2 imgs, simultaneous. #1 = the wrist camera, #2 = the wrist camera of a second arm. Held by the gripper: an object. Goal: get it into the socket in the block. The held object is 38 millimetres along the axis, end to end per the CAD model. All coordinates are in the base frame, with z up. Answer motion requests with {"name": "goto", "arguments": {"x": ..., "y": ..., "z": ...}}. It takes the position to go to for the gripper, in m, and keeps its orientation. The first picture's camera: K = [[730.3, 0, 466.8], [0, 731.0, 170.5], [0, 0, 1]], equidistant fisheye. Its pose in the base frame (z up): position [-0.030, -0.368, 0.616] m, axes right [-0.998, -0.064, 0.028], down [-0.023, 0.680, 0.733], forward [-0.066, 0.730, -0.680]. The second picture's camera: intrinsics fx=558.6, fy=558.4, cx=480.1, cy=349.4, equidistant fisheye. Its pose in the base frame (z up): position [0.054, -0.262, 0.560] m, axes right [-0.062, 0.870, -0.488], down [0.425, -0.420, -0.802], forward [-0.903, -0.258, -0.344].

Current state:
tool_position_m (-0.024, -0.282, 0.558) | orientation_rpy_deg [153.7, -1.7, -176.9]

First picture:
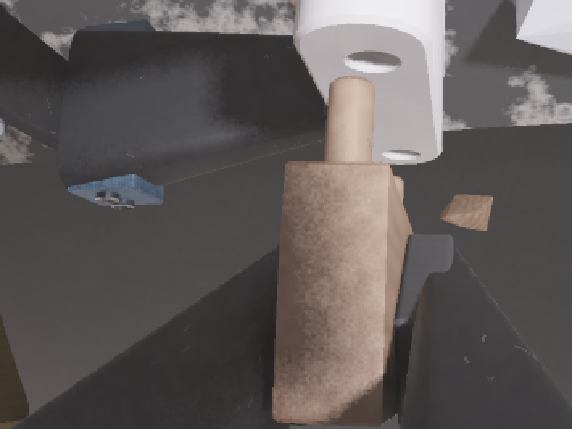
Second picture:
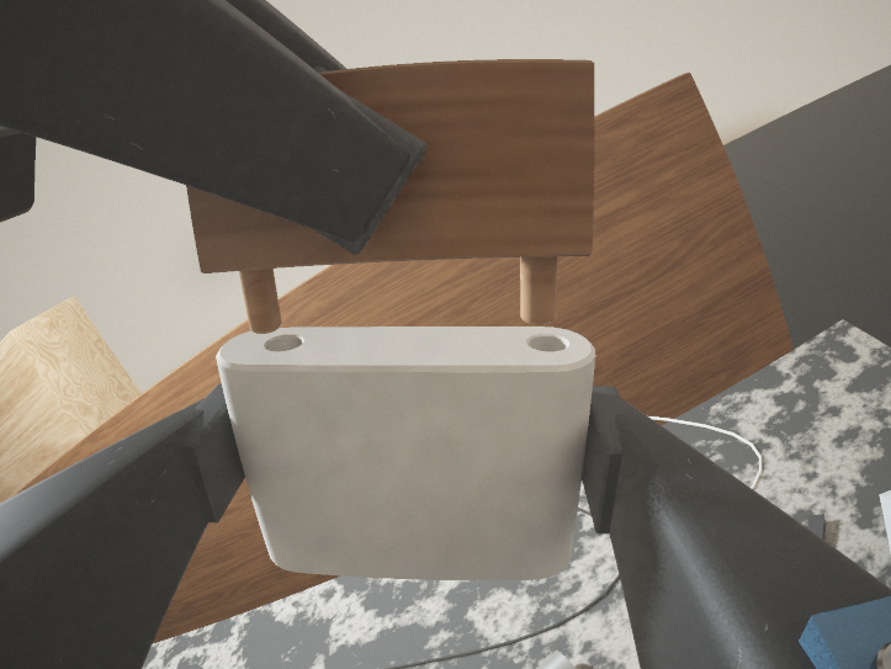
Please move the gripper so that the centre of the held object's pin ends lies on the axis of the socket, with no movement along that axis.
{"name": "goto", "arguments": {"x": -0.026, "y": -0.280, "z": 0.557}}

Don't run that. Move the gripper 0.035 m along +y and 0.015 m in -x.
{"name": "goto", "arguments": {"x": -0.039, "y": -0.247, "z": 0.558}}
